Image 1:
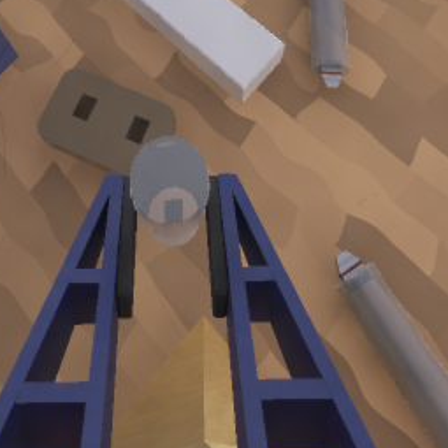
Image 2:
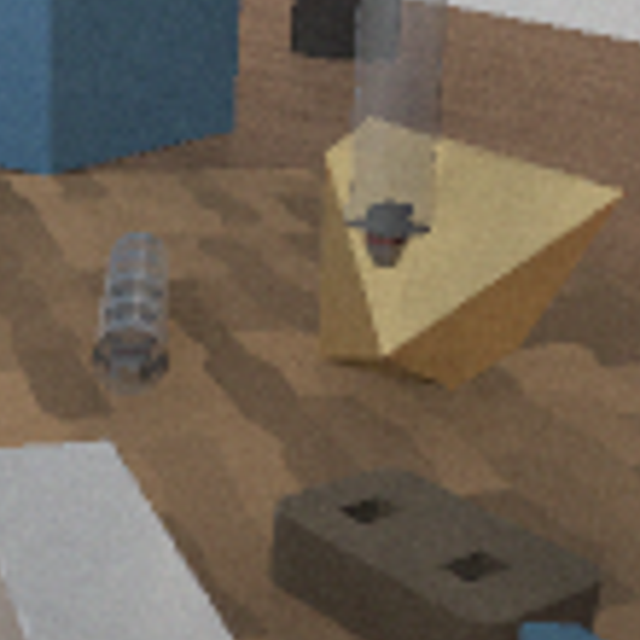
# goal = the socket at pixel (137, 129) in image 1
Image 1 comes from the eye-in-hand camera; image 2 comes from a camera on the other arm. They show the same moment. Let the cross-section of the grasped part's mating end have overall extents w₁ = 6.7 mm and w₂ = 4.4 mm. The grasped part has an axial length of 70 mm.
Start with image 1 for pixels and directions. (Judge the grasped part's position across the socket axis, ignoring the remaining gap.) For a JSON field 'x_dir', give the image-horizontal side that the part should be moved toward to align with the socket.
left

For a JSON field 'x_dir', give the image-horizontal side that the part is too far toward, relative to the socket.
right

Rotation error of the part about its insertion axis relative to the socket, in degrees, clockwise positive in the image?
-24

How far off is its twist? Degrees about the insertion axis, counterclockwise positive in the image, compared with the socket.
+24

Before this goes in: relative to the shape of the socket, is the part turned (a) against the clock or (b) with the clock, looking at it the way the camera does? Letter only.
a

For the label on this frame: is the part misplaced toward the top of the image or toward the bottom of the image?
Bottom

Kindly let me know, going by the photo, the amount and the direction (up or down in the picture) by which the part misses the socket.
Down, 28.4 mm

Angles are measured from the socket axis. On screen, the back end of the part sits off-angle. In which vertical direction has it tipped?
Down

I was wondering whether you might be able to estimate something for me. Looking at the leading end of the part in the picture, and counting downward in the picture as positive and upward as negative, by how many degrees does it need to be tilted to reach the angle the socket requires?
+3°

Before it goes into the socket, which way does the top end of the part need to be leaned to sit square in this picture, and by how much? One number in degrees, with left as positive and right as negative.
2°
